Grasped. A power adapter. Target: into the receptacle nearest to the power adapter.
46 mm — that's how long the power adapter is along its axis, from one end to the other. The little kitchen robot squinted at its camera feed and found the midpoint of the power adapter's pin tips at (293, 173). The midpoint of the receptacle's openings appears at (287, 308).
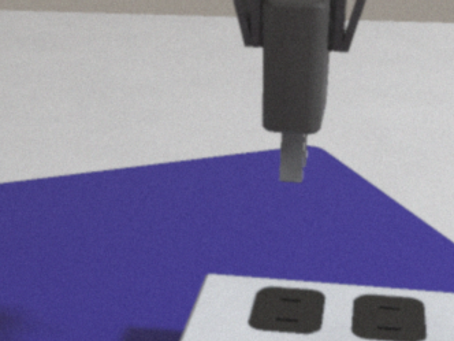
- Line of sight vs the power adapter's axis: 70 degrees
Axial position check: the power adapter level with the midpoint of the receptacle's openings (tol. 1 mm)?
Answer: No
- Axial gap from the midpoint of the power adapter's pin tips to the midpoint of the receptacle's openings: 44.3 mm
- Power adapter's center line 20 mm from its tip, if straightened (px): (296, 101)
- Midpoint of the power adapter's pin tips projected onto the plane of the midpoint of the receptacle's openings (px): (287, 309)
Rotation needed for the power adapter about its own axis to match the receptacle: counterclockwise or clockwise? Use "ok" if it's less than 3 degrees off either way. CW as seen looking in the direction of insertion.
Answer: ok
